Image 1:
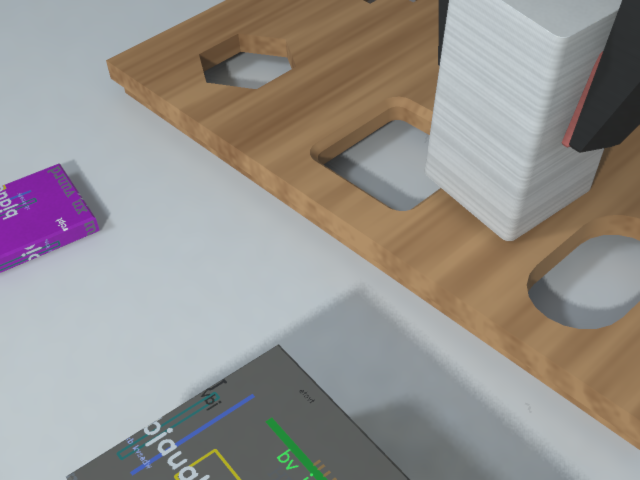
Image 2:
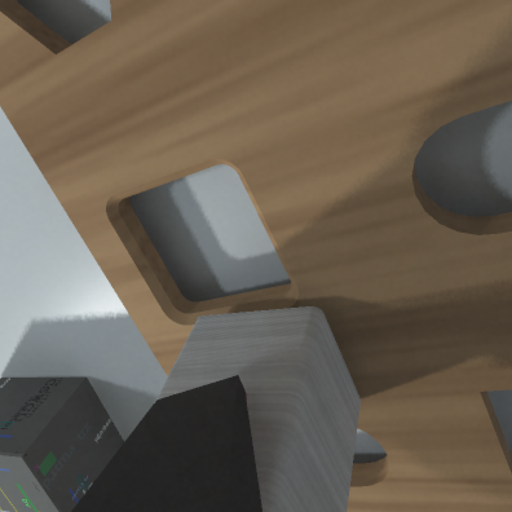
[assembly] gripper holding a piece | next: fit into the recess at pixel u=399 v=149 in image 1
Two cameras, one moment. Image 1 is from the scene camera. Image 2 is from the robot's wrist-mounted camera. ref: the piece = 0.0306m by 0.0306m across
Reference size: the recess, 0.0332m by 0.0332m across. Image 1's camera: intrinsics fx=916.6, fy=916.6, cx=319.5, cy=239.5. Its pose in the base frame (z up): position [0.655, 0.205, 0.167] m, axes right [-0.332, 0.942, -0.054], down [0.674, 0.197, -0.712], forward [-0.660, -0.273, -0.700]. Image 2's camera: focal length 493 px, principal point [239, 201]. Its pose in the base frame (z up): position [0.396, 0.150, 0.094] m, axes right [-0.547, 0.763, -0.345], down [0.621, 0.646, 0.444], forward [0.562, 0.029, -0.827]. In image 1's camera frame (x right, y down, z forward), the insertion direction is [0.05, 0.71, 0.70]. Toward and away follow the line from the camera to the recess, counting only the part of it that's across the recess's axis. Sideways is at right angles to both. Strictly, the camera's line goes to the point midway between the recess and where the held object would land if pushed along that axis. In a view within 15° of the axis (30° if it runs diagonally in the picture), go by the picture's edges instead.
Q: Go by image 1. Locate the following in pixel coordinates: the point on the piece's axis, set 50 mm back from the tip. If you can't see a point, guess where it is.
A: [547, 11]

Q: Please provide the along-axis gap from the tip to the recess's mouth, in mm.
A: 2.7 mm

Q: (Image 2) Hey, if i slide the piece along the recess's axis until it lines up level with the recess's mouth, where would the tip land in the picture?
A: [281, 351]

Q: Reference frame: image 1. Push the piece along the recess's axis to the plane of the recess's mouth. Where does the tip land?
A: [506, 187]

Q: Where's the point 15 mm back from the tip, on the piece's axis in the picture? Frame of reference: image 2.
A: [260, 418]

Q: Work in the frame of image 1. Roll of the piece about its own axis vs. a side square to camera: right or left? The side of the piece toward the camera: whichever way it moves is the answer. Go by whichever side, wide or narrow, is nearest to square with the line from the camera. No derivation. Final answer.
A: Left

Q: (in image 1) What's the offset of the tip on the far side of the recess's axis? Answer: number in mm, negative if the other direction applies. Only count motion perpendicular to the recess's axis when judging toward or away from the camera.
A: -13.1

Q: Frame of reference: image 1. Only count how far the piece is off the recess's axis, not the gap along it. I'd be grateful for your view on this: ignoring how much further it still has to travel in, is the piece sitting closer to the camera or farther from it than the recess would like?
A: closer

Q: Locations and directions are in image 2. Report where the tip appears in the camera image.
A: [278, 360]

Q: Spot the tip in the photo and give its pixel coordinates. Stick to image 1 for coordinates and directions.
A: [506, 179]

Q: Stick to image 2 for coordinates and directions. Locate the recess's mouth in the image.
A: [198, 251]

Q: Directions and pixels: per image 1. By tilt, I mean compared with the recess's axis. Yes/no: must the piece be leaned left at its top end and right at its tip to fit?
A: yes

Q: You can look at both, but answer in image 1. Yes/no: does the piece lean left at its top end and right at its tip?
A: no

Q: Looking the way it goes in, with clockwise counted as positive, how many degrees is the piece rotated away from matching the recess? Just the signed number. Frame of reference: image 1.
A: +5

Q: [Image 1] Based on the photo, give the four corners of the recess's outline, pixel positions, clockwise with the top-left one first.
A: [311, 151], [396, 97], [488, 147], [402, 209]

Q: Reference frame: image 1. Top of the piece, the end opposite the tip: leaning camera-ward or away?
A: Camera-ward

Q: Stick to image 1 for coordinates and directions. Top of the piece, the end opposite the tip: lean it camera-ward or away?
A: Away

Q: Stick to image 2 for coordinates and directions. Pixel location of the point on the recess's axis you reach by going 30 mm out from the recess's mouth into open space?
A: [126, 343]

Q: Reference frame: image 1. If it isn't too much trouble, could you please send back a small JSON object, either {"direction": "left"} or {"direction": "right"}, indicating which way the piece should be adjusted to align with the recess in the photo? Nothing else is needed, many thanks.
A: {"direction": "left"}

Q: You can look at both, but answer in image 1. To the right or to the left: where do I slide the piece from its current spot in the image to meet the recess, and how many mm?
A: To the left, 27.9 mm

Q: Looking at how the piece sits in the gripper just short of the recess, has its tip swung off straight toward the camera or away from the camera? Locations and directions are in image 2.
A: Its tip has swung 4° toward the camera.

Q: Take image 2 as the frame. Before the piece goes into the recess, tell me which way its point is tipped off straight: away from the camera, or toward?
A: Toward
